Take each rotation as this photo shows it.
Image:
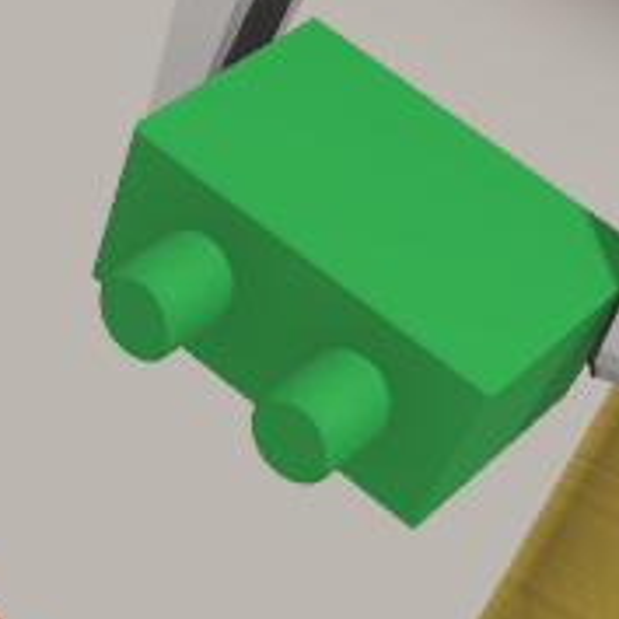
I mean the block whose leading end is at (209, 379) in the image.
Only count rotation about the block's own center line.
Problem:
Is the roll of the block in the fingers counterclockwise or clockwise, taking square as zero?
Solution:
clockwise

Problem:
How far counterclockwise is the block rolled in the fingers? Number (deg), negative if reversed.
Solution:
-10
